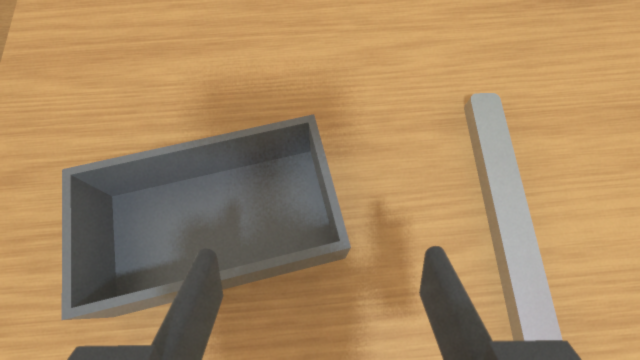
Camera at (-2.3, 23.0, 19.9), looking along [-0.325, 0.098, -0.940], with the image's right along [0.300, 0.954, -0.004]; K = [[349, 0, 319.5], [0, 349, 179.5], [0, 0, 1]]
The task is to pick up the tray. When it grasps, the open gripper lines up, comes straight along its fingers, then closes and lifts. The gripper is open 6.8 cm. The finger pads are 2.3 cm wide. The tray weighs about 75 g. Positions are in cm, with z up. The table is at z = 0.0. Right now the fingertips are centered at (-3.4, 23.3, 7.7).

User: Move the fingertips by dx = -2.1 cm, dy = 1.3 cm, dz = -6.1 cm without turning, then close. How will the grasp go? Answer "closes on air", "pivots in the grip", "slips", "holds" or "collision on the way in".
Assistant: collision on the way in

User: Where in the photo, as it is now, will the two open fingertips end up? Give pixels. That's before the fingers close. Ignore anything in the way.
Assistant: (267, 236) and (396, 234)

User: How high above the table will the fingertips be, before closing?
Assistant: 1.5 cm

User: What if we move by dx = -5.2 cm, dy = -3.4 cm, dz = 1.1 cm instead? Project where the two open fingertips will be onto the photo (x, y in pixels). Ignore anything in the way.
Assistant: (88, 153) and (281, 150)

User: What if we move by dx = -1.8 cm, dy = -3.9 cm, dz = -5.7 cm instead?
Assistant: (167, 271) and (303, 270)

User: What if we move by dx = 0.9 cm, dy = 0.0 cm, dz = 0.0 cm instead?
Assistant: (227, 301) and (431, 298)
